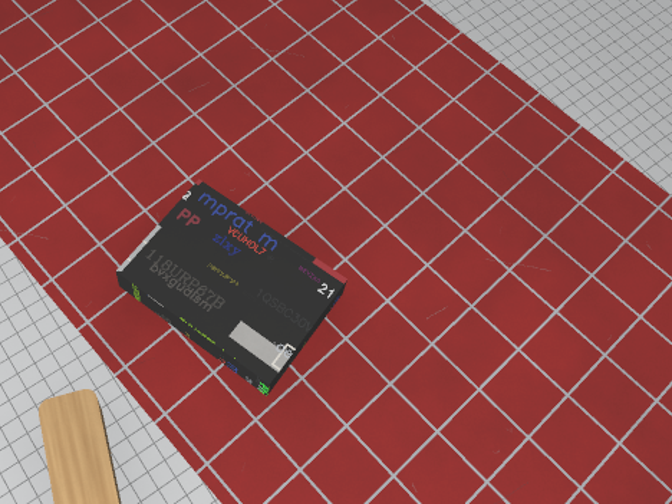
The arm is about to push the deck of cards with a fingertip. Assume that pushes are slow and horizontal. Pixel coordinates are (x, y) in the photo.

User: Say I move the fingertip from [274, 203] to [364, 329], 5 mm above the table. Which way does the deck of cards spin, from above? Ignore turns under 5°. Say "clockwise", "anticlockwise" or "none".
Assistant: clockwise
